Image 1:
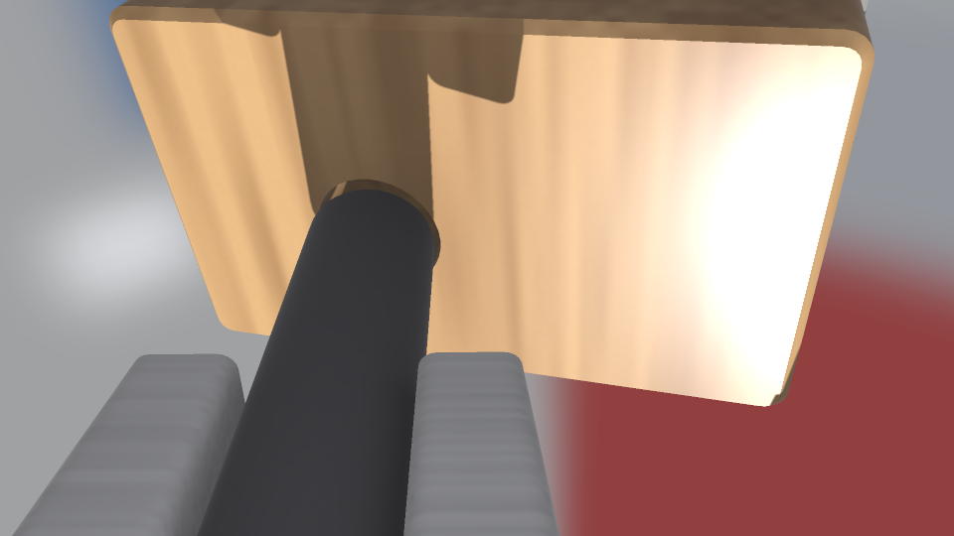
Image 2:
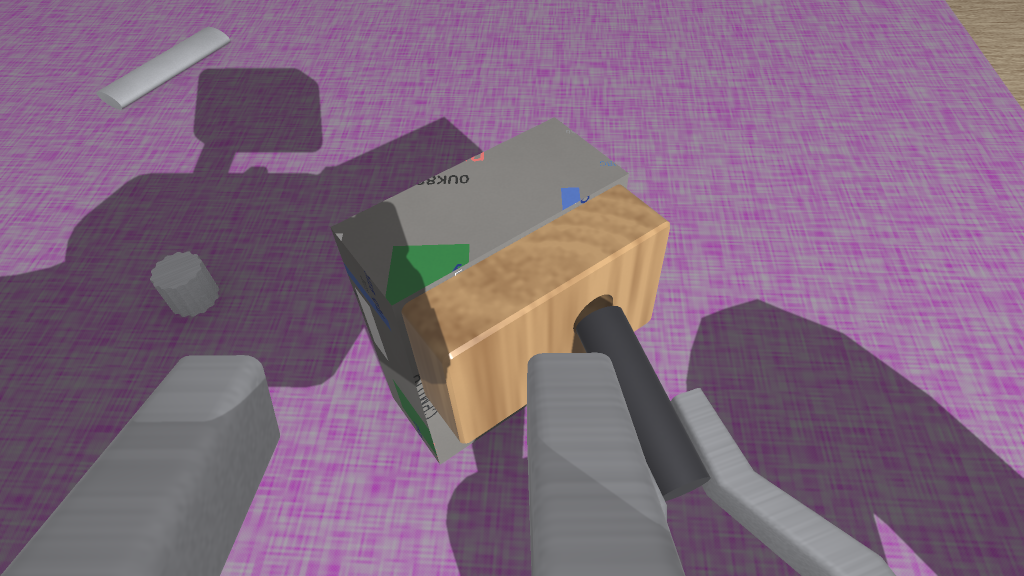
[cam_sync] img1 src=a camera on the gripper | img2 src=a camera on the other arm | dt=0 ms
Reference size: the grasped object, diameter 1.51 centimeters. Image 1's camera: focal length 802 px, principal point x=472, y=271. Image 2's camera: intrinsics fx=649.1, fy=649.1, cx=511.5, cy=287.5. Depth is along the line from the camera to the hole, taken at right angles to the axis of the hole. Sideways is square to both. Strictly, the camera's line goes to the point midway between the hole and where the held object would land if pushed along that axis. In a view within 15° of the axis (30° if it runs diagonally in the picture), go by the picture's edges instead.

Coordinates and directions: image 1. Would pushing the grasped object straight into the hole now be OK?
No. Swing the grasped object's rear end 9° left and 16° away from the camera, pivoting on its tip. Then push it straight in.
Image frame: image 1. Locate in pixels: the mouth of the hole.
x=379, y=233
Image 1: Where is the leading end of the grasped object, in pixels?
x=371, y=246
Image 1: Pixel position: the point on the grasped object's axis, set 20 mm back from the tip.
x=349, y=346
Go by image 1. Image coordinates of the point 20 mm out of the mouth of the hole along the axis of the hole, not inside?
x=312, y=347
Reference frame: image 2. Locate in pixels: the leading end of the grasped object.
x=599, y=320
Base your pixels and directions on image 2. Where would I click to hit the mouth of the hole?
x=593, y=314
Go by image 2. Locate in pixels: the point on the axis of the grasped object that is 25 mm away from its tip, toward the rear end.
x=636, y=394
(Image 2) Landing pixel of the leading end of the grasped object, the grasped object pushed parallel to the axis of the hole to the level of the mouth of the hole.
x=593, y=314
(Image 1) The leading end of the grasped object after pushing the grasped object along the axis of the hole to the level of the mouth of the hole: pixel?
x=379, y=233
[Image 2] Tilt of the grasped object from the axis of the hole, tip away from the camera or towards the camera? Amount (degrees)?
0°
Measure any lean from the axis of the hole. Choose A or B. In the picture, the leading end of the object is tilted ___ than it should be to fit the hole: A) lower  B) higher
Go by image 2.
B
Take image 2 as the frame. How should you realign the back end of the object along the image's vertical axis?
Tilt it up
